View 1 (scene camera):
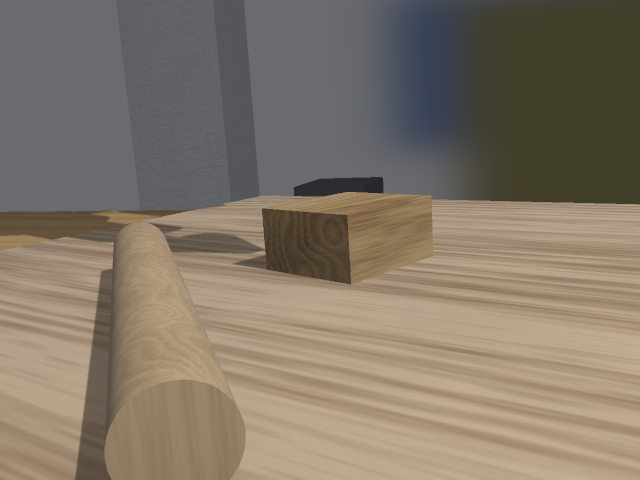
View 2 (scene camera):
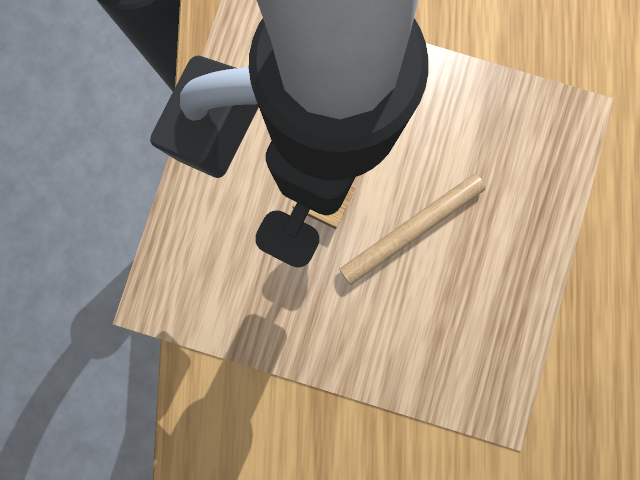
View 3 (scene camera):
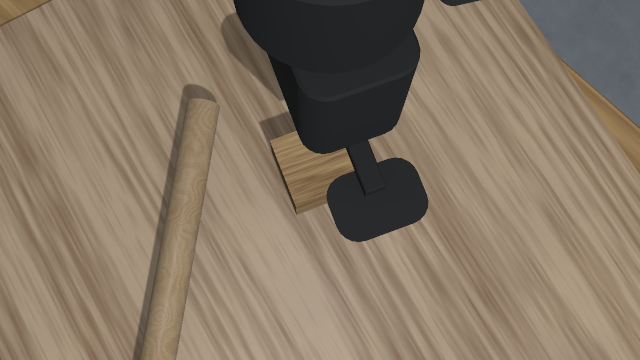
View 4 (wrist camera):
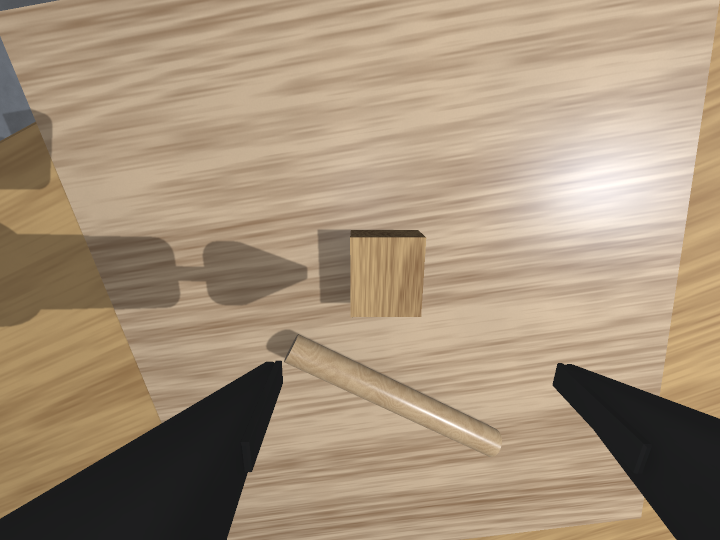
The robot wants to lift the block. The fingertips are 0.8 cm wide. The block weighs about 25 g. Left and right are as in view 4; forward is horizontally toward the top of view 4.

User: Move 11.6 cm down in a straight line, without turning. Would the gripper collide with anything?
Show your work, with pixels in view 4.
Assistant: Path of the gripper's tip: (419, 372) to (385, 264)
Height above the table: 10.5 cm to -1.1 cm
After 10.5 cm, a finger hits the table at (318, 263).
Answer: Yes.
